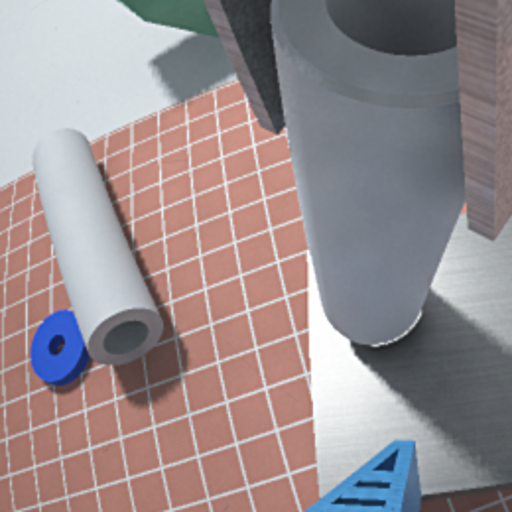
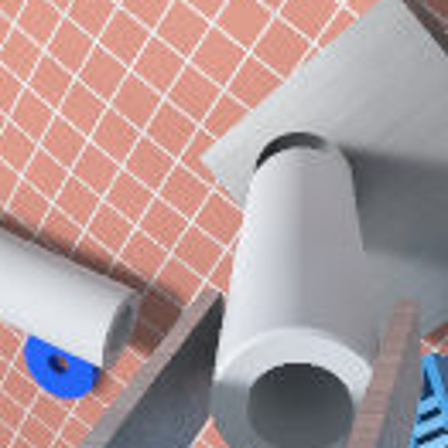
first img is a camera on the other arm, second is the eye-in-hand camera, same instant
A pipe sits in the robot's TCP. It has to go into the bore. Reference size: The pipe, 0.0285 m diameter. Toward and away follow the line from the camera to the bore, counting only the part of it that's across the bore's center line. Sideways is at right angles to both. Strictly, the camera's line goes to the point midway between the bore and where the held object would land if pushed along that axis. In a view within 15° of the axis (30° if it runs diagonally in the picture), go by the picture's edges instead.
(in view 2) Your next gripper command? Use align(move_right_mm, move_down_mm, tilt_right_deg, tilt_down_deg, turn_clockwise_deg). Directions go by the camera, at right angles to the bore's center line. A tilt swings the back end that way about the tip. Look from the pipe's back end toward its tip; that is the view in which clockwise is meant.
align(-1.8, -1.9, -14, 0, 0)
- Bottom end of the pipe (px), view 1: [371, 293]
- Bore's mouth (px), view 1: [375, 298]
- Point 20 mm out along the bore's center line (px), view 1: [362, 265]
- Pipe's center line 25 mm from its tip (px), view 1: [374, 261]
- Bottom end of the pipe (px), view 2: [301, 198]
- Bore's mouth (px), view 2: [303, 182]
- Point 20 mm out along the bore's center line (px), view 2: [283, 205]
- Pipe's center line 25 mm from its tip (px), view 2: [300, 231]
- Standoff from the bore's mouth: 9 mm
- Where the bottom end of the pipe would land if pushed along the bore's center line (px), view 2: [309, 188]
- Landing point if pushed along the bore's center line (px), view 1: [376, 306]
